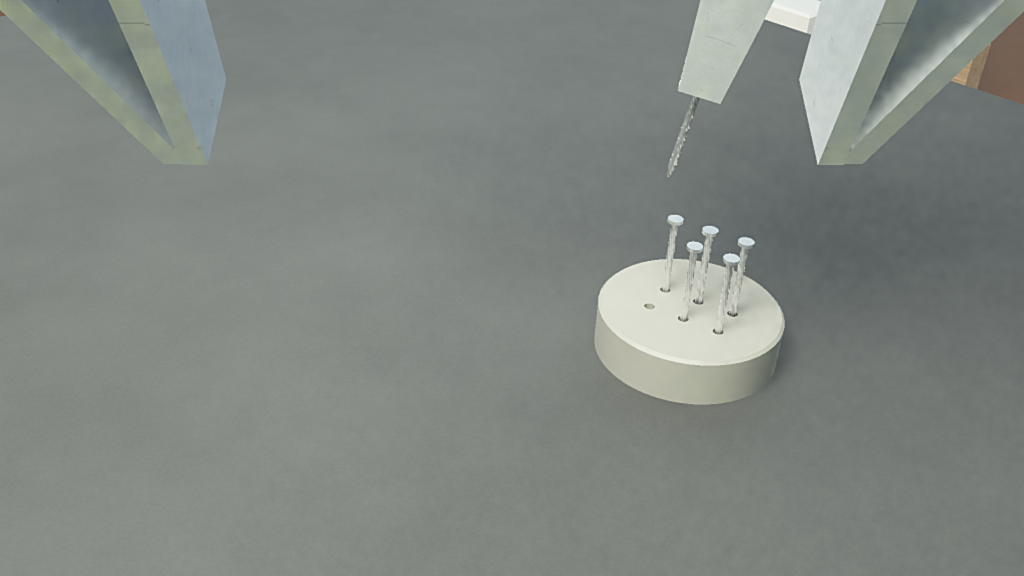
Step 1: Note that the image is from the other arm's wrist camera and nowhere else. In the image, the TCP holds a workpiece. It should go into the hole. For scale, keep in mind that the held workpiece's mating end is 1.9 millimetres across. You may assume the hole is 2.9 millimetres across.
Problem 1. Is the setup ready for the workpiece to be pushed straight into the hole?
No. Tilt the workpiece's back end 10.1° to the left and 2.6° away from the viewer, pivoting on its tip. Shift the workpiece 2 mm toward the viewer. Then slide it straight in.
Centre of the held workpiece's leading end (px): [668, 176]
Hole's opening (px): [649, 306]
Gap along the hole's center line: 39 mm
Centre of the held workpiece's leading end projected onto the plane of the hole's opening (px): [650, 303]
